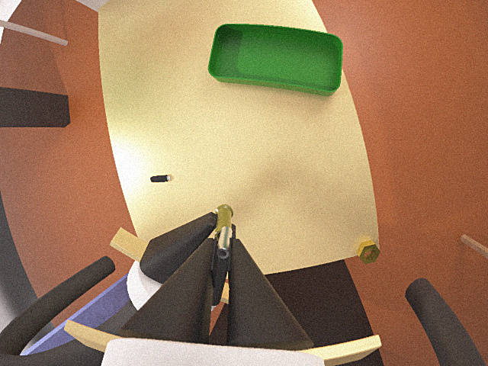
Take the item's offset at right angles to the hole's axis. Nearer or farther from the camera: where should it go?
farther
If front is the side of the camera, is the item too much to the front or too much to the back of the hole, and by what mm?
Too much to the front, 6 mm.
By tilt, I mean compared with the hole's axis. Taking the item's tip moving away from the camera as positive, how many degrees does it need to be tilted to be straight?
-6°
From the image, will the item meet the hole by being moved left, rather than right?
Yes
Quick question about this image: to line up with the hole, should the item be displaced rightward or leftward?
It should be displaced leftward.
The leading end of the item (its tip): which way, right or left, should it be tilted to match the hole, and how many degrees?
Left, 4°
